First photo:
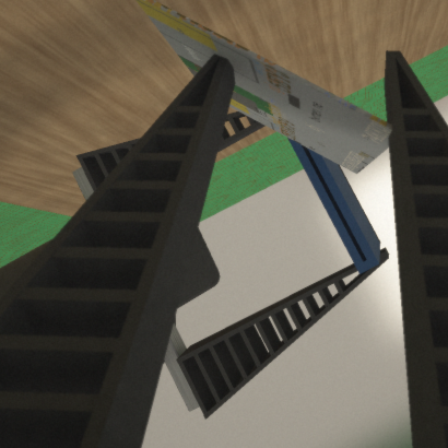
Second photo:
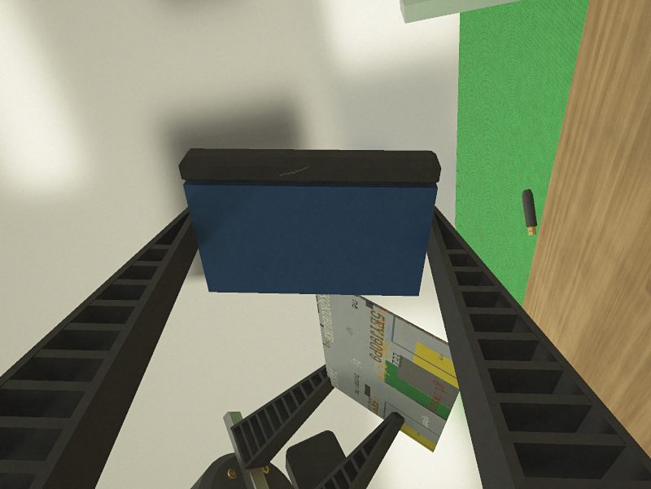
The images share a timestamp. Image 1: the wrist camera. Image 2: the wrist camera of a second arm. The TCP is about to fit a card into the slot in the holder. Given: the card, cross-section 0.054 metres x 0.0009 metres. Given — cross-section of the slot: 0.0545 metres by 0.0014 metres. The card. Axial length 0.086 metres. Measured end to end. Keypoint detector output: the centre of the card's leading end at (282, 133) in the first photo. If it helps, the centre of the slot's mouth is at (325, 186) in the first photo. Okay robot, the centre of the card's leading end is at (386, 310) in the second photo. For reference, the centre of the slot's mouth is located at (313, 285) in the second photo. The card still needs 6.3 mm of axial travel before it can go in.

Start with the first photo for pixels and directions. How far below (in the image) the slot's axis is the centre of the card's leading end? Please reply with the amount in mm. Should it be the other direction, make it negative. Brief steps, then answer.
Tip at (282, 133), slot at (325, 186)
Gap along the axis ≈ 6.3 mm
Pushed straight in, it lands at (286, 133)
Its miss has a component of 52.6 px up in the image
Scale that way ≈ 3.04 px/mm
Offset = 52.6 / 3.04 = 17.3 mm
Final answer: -17.3
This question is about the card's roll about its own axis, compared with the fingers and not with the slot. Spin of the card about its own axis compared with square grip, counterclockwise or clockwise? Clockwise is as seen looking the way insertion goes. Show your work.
Across its tip, its midline runs from (213, 96) to (353, 170)
Square in the fingers, that would run from (202, 131) to (362, 135)
So it's rolled about 27° clockwise
Final answer: Clockwise
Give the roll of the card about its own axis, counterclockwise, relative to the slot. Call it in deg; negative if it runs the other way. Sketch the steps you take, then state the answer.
Across its tip, its midline runs from (213, 96) to (353, 170)
Matched to the slot, that would run from (246, 64) to (320, 204)
So it's rolled about 34° counterclockwise
Final answer: 34
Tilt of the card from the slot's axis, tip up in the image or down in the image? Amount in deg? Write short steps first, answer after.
Tip at (282, 133)
50 mm back along its center line: (275, 102)
If it were straight, that would be at (244, 131)
The difference has a component of 28.7 px up in the image
At about 4.25 px/mm, that's 28.7 / 4.25 = 6.8 mm
Its rear end leans asin(6.8 / 50) = 8° that way, so its tip points down in the image
Final answer: 8 degrees down
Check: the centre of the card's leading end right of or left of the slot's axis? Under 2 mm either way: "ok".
Left
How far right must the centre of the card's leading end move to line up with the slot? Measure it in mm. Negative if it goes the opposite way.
13.1
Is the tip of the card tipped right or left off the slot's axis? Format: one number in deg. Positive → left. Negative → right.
8
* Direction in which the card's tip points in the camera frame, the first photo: [-0.02, 0.17, 0.99]
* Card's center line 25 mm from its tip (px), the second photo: (383, 350)
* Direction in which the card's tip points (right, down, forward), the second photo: [-0.06, -0.66, -0.75]
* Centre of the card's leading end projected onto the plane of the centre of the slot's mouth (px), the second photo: (387, 294)
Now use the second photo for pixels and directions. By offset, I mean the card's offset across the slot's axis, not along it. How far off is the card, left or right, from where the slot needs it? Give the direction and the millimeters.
21.5 mm right
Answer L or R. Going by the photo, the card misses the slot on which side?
R
